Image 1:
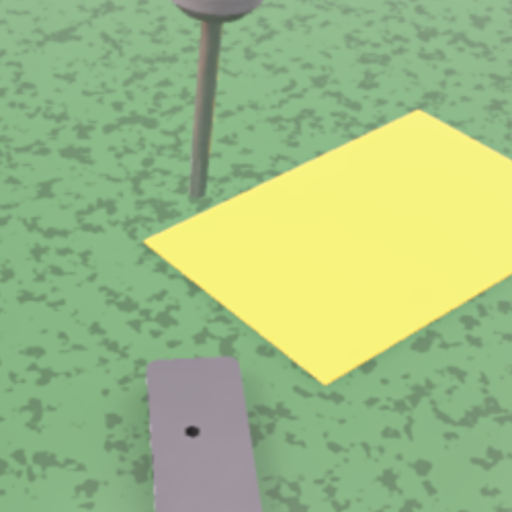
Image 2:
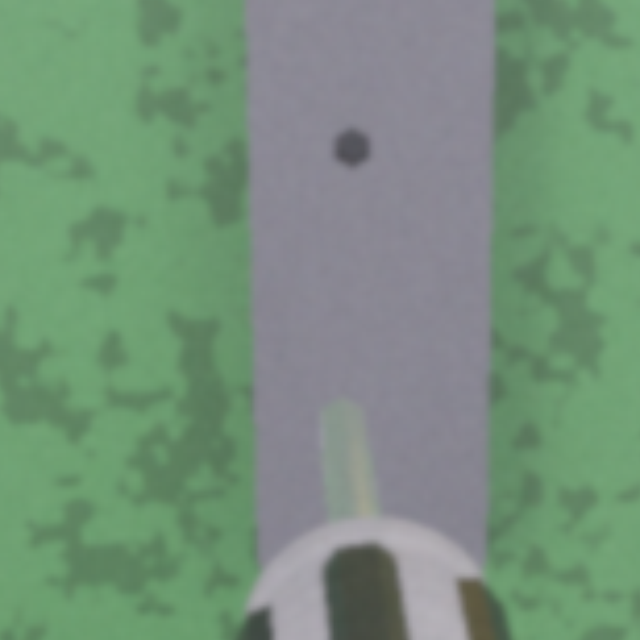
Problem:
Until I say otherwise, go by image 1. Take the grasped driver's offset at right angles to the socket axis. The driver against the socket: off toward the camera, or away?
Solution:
toward the camera
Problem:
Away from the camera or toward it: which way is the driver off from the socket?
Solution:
toward
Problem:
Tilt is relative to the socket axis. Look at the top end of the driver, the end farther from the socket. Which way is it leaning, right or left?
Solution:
Right
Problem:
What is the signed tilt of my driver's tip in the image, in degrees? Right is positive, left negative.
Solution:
-4°
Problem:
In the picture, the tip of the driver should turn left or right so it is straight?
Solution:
right
